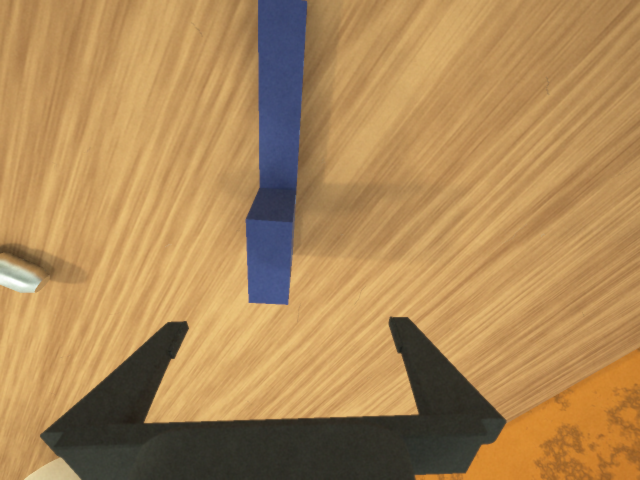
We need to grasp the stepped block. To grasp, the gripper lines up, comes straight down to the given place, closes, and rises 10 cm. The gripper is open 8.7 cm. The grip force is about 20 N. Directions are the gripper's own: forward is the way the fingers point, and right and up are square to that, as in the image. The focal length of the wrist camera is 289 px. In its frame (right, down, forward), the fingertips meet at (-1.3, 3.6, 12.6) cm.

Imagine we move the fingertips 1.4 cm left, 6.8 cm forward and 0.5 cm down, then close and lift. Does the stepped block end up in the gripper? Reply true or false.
true
